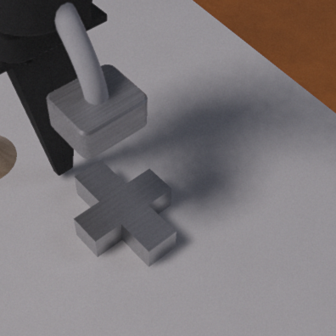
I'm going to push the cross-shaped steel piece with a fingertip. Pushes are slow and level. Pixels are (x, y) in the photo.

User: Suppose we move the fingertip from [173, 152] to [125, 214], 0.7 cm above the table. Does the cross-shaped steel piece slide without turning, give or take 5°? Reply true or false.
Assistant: true
